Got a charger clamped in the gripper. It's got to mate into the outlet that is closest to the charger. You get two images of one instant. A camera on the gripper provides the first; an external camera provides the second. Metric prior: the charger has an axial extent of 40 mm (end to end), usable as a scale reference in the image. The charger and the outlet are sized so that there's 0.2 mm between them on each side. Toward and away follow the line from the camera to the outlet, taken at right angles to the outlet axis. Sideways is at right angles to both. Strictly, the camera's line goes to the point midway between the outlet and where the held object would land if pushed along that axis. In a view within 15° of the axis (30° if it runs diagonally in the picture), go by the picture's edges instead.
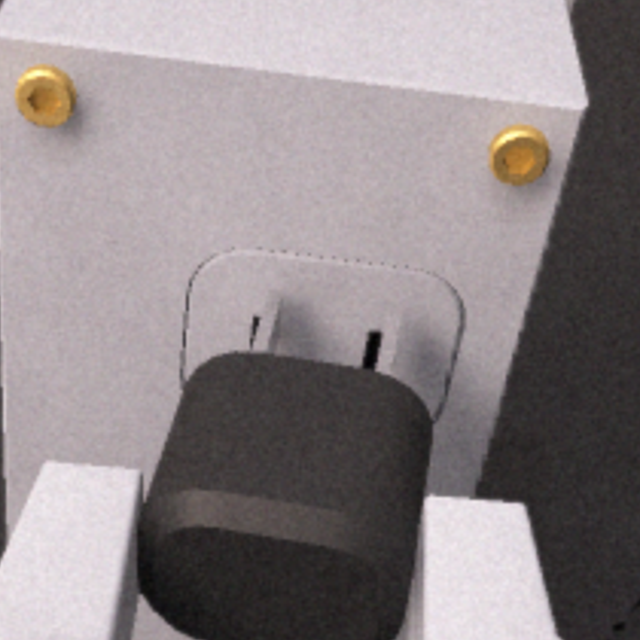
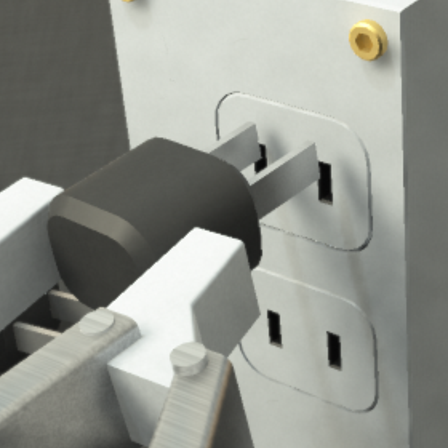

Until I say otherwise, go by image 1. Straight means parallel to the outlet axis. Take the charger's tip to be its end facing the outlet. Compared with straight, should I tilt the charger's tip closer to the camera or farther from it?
Farther from the camera.

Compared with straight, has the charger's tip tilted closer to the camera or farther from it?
Closer to the camera.

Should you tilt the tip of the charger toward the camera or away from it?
away

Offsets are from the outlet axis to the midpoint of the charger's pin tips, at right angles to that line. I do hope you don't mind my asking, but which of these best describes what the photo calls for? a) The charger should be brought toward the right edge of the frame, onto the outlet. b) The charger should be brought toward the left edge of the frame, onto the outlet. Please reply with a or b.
b

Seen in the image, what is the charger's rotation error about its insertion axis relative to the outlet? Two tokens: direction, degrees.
anticlockwise 3

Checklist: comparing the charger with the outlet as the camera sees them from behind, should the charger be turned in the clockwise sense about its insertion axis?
Yes

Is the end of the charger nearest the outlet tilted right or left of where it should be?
right

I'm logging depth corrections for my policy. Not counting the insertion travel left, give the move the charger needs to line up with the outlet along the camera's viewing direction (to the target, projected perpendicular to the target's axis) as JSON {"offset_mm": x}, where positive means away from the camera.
{"offset_mm": 5.8}
